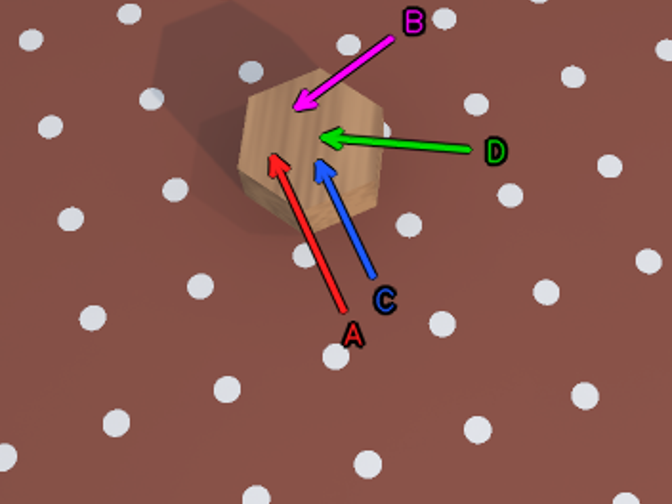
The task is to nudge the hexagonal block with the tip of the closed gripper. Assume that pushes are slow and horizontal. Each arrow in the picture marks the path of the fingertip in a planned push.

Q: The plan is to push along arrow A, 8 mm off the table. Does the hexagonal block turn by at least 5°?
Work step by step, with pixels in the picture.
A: The push goes from [343, 310] to [273, 157].
In the picture, it goes mostly up.
The center of mass is at [313, 152].
The push's line passes left of the center of mass.
Pushing up, left of the center of mass, turns it clockwise.
Answer: Yes
